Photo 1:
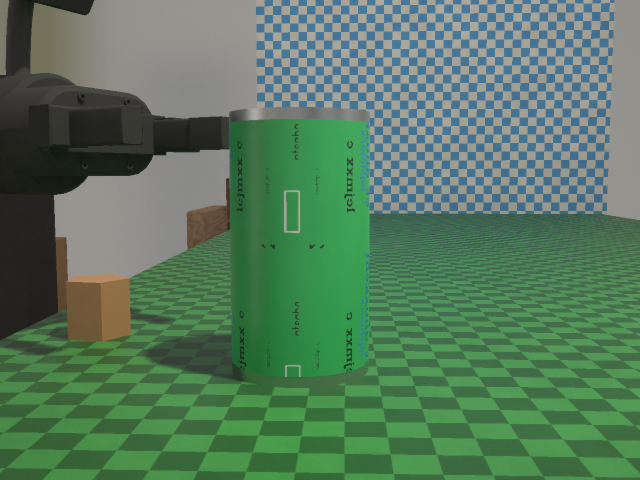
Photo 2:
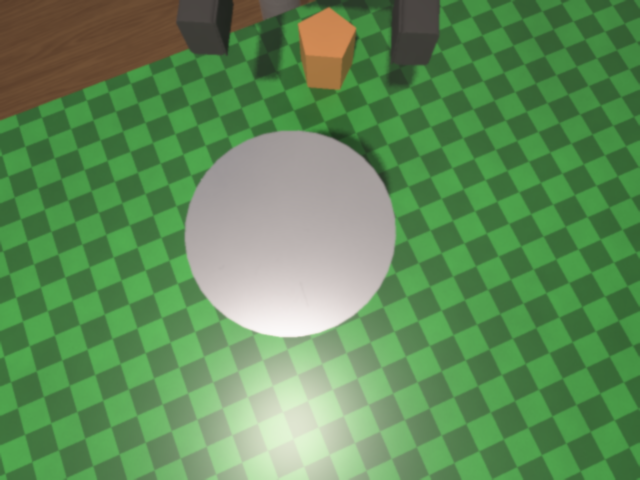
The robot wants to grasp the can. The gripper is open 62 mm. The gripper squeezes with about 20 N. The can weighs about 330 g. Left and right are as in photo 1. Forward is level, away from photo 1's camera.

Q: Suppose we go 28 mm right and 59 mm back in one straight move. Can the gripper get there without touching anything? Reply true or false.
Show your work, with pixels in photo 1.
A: Path of the gripper's tip: [185, 129] to [224, 121]
Height above the table: 117 mm to 117 mm
After 46 mm, a finger hits the can at [249, 116].
Answer: false
